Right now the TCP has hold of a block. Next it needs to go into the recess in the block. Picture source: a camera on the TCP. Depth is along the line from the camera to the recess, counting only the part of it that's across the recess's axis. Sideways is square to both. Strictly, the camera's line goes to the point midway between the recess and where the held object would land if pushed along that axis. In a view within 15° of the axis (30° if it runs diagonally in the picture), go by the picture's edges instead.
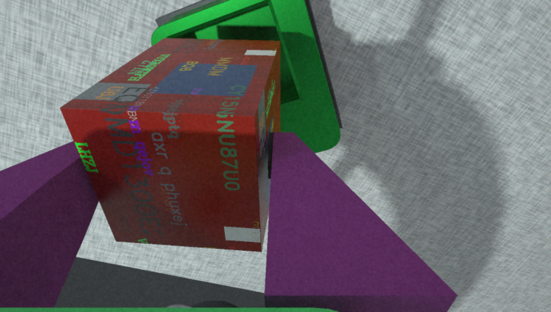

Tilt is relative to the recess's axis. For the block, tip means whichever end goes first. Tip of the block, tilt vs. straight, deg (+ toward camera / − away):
2°
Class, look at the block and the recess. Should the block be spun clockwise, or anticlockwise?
anticlockwise
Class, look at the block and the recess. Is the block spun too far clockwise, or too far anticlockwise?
clockwise
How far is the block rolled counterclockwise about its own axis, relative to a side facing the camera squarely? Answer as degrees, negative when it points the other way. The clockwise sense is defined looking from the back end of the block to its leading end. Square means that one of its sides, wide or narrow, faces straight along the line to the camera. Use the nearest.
+32
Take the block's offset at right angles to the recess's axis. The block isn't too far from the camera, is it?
Yes, it is.
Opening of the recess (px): (238, 71)
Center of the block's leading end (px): (226, 94)
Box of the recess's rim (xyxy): [171, 3, 299, 125]
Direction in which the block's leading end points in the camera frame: [0.09, -0.55, 0.83]
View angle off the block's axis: 28°
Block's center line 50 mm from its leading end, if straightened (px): (203, 150)
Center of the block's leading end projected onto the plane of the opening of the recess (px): (234, 76)
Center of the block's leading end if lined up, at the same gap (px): (231, 89)
